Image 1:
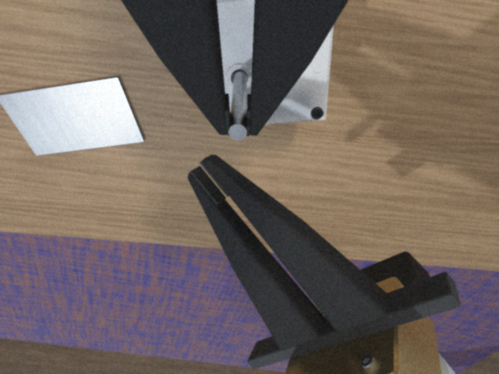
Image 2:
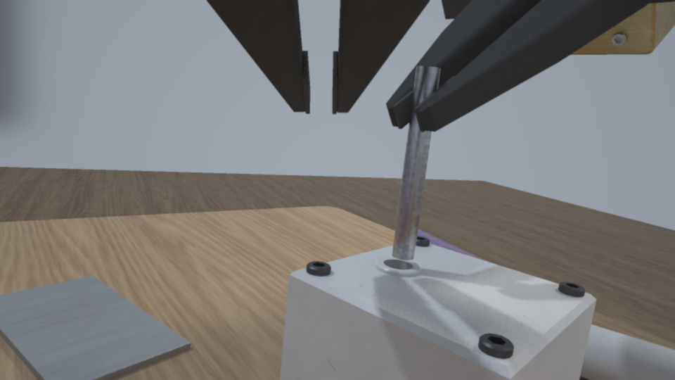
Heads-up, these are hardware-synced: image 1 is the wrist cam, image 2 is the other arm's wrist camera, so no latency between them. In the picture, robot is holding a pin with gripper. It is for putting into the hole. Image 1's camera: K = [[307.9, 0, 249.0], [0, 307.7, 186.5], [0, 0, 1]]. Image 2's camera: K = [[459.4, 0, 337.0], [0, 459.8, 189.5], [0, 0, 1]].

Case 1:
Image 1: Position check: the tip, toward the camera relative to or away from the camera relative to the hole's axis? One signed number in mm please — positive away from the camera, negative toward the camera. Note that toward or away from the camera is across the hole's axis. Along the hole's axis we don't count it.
-1

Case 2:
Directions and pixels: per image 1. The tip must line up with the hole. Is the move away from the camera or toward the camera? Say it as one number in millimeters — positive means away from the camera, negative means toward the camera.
1
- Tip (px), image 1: (240, 78)
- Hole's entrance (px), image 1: (239, 78)
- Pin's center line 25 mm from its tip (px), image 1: (239, 99)
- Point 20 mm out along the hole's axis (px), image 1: (238, 94)
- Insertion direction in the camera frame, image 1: [0.00, -0.63, 0.78]
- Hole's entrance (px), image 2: (398, 264)
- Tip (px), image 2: (402, 256)
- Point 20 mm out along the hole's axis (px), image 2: (407, 196)
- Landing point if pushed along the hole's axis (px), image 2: (401, 264)
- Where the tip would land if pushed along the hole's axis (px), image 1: (240, 76)

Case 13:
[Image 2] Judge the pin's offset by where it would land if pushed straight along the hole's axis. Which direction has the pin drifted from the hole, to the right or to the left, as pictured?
It has drifted to the right.

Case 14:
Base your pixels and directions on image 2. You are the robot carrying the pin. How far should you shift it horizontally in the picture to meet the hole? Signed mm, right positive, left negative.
-1 mm
